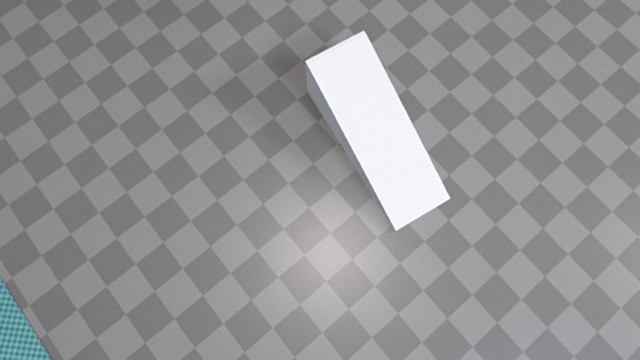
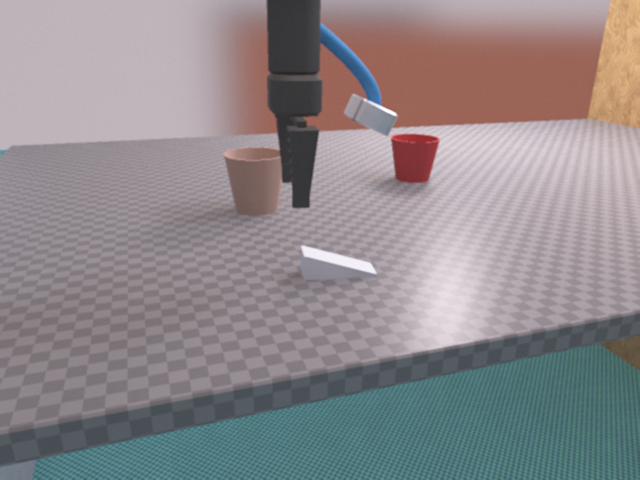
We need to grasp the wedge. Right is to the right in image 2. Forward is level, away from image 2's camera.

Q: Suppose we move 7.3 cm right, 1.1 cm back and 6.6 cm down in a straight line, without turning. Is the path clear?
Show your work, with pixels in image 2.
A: Path of the gripper's tip: (294, 193) to (362, 256)
Height above the table: 9.4 cm to 2.8 cm
Nothing is in the way.
Answer: Yes.
